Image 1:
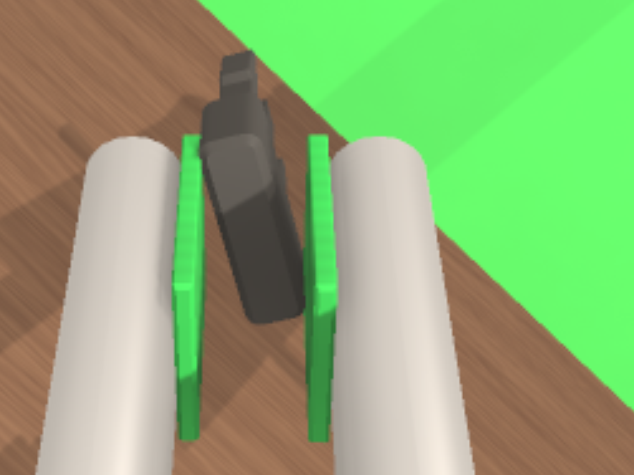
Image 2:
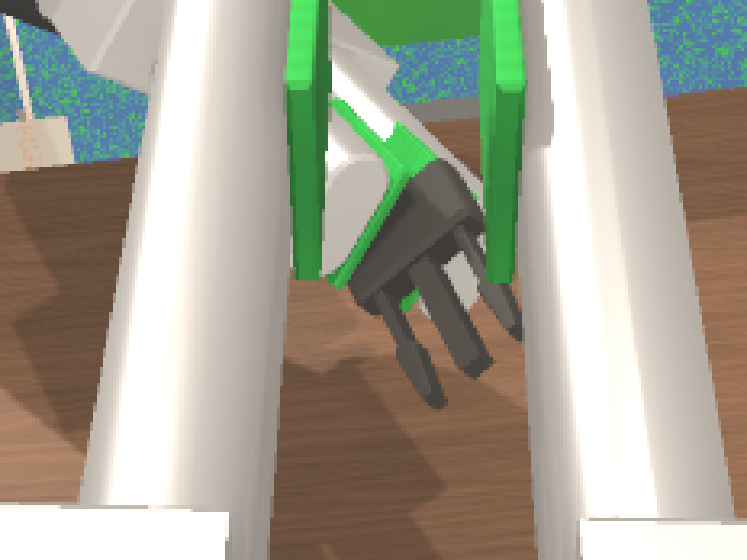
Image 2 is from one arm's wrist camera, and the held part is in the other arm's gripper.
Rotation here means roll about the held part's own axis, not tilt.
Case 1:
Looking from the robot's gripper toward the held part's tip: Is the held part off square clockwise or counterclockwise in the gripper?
counterclockwise
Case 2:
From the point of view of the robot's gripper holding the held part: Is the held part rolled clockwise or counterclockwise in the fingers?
counterclockwise
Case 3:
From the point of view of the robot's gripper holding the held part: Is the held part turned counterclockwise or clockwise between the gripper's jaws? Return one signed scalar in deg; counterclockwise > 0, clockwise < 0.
15
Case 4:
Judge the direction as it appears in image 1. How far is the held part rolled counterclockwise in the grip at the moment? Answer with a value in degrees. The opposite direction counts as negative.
15
